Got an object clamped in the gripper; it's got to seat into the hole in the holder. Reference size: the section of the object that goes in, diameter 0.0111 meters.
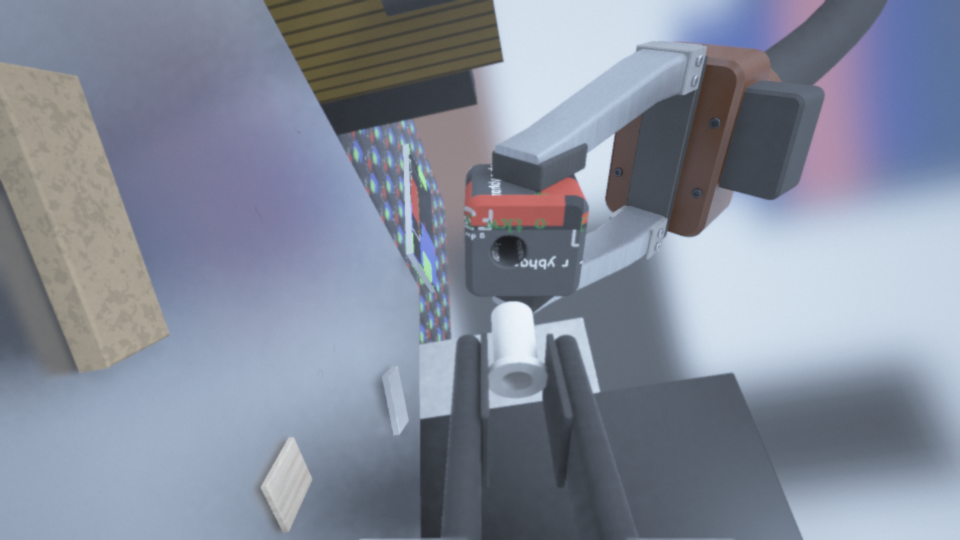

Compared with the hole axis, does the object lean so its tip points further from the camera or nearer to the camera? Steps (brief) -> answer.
Tip at [511, 315]
20 mm back along its center line: [516, 377]
If it were straight, that would be at [516, 367]
The difference has a component of 10.4 px further from the camera
At about 3.03 px/mm, that's 10.4 / 3.03 = 3.4 mm
Its rear end leans asin(3.4 / 20) = 10° that way, so its tip points nearer to the camera
=> nearer
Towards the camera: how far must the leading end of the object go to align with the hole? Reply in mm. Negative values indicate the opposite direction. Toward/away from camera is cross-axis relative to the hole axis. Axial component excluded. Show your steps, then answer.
Tip at [511, 315], hole at [508, 252]
Gap along the axis ≈ 29.4 mm
Pushed straight in, it lands at [506, 259]
Its miss has a component of 7.3 px further from the camera
Scale that way ≈ 2.66 px/mm
Offset = 7.3 / 2.66 = 2.7 mm
=> 2.7
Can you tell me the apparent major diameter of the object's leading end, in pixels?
41
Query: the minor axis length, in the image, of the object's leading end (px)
27
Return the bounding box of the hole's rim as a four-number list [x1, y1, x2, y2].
[490, 236, 526, 267]
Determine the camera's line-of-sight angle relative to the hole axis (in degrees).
31
